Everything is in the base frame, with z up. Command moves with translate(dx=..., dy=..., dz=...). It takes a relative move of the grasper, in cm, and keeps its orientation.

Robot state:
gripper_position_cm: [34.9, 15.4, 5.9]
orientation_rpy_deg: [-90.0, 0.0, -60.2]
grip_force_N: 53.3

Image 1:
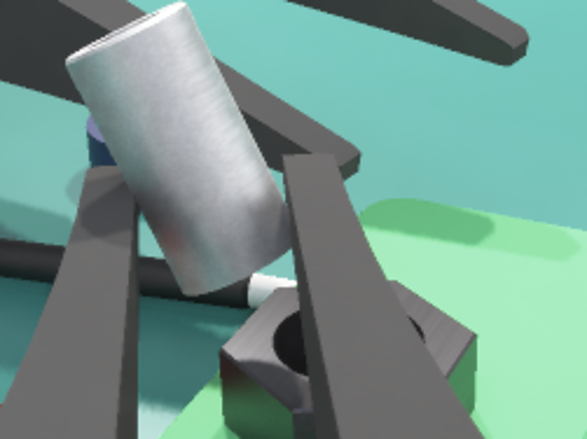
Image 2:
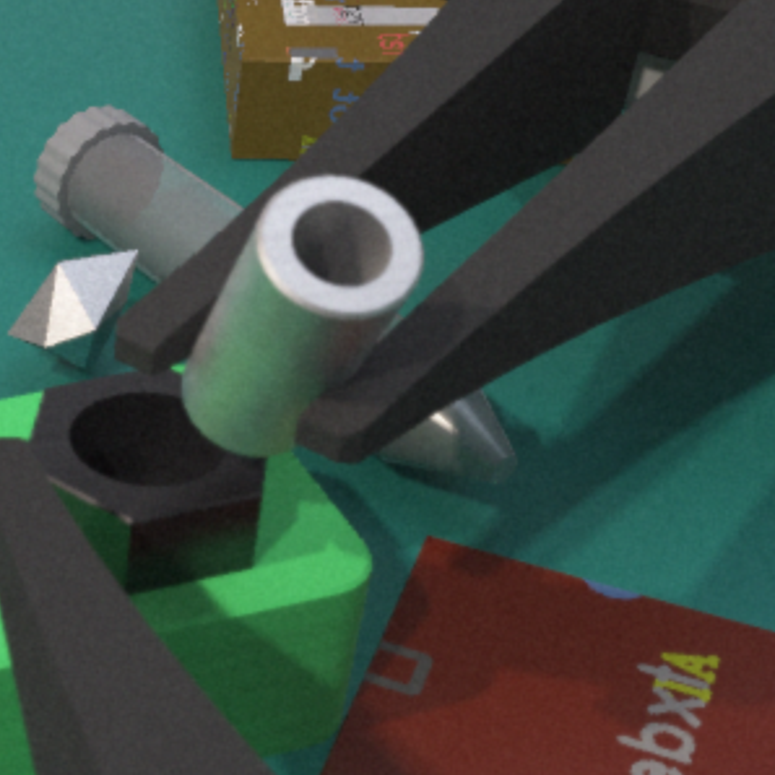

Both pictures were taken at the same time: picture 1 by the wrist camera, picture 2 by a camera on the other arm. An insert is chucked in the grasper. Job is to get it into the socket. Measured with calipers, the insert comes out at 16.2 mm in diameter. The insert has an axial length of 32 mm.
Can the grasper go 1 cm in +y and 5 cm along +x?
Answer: translate(dx=5.0, dy=1.0, dz=0.0)

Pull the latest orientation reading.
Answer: [-90.0, 0.0, -60.2]

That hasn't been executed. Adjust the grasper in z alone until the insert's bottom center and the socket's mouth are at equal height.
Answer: translate(dx=0.0, dy=0.0, dz=-1.3)
